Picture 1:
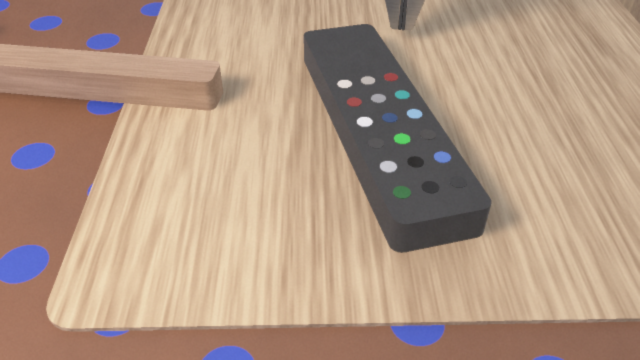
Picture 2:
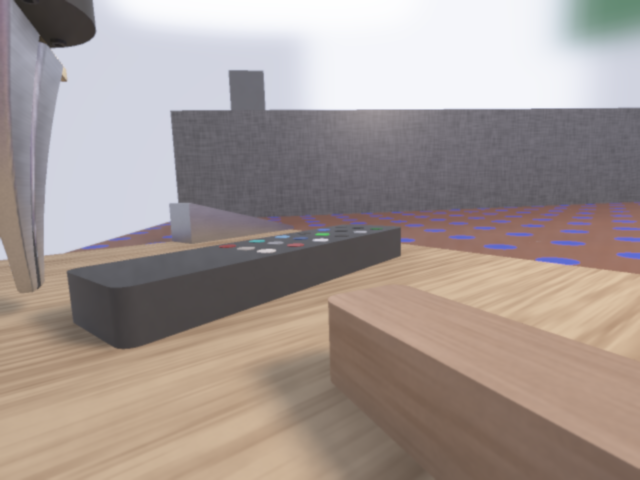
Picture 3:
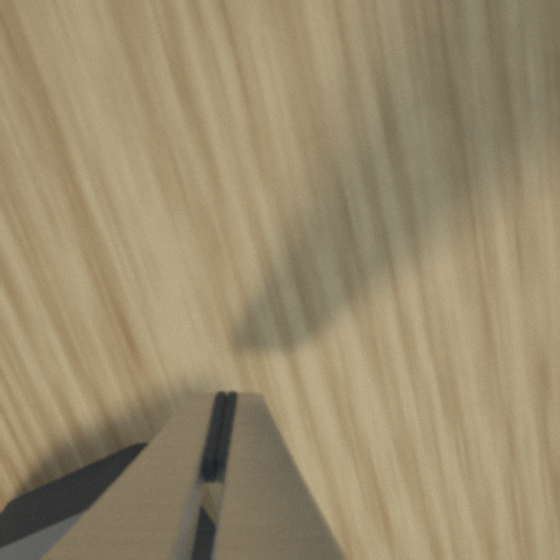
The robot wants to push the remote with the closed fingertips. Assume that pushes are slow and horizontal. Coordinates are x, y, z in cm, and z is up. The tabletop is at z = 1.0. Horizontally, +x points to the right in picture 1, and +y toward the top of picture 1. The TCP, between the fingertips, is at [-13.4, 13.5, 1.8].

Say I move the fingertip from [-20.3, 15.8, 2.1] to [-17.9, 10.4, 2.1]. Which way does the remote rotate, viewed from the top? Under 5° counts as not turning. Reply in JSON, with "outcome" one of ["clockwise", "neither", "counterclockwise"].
{"outcome": "neither"}
